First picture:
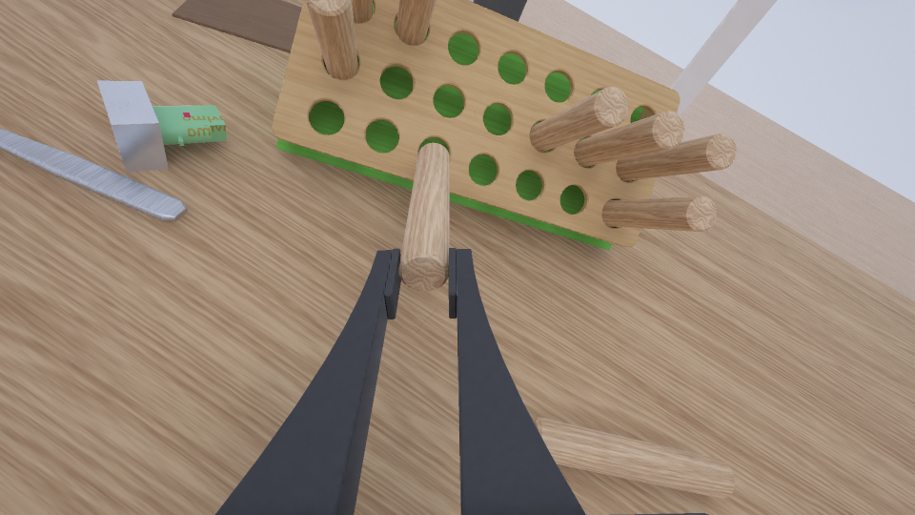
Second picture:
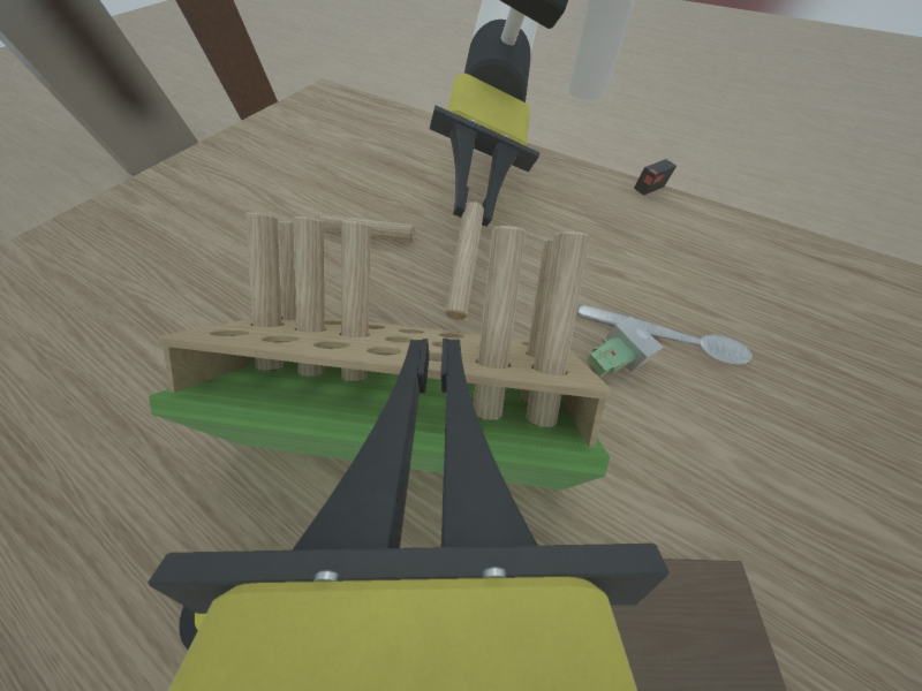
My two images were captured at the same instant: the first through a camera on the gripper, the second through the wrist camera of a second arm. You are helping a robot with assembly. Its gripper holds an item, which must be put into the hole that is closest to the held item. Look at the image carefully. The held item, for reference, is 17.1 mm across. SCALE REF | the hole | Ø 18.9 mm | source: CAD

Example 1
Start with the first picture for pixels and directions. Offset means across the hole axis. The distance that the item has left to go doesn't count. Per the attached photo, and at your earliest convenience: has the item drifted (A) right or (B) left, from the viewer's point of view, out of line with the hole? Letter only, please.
B

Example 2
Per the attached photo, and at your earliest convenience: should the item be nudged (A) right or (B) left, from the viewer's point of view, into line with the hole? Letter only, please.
A

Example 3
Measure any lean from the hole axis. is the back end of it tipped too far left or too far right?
left

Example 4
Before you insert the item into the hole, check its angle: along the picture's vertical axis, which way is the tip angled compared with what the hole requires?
Up

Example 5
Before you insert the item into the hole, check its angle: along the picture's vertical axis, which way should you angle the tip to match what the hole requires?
Down

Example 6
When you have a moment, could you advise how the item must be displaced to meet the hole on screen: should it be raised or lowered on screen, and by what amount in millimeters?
Raised, 4 mm

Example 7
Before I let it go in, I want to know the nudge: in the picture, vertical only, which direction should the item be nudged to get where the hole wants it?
Up
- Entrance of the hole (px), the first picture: (434, 153)
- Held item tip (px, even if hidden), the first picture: (433, 157)
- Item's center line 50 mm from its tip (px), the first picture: (430, 201)
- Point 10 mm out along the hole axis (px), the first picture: (437, 150)
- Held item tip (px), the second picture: (455, 315)
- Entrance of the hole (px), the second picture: (451, 335)
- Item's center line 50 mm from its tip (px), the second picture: (465, 259)
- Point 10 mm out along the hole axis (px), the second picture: (452, 322)
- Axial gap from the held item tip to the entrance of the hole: 14 mm
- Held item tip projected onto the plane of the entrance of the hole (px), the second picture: (454, 334)
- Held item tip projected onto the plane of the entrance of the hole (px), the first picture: (430, 160)
